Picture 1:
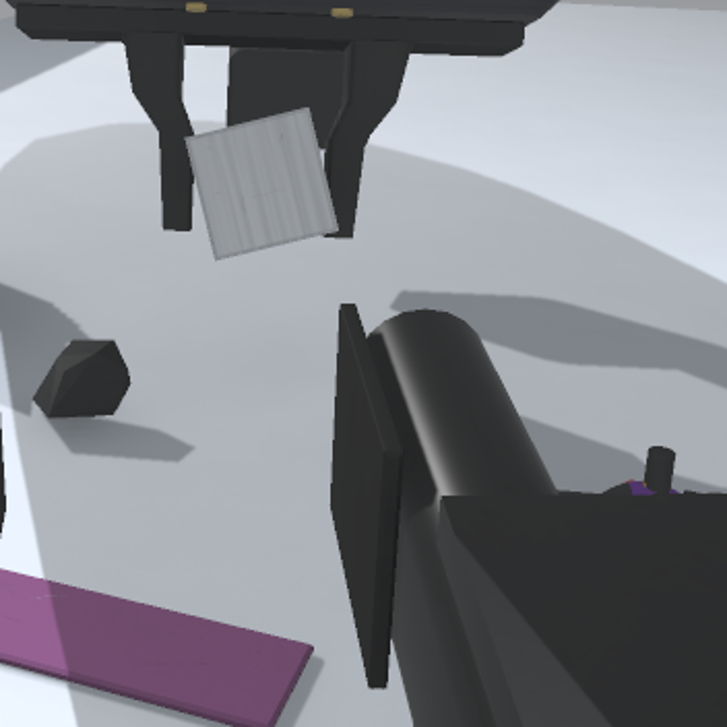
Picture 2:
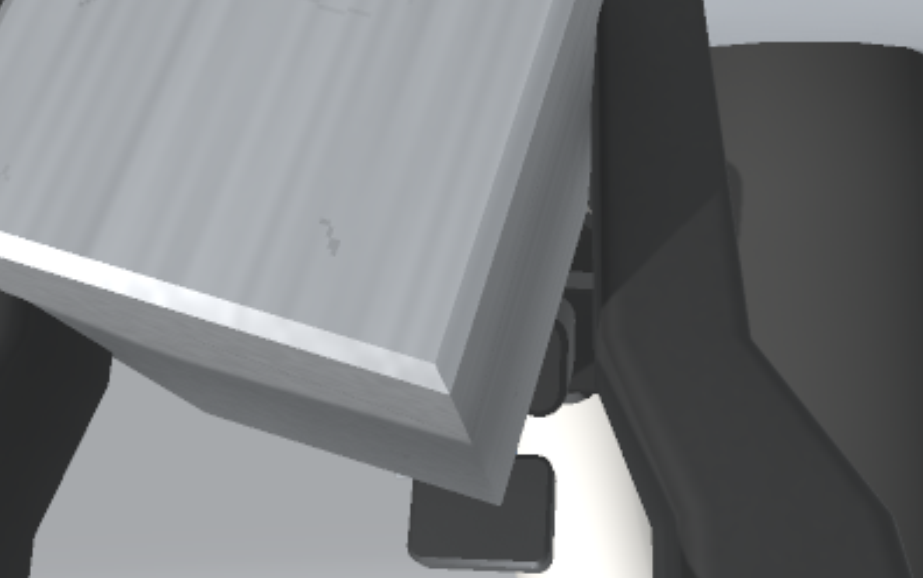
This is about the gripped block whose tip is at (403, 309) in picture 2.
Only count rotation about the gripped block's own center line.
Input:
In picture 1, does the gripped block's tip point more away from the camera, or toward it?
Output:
toward
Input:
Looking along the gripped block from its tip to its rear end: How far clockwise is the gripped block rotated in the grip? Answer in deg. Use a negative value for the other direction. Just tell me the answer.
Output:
-16
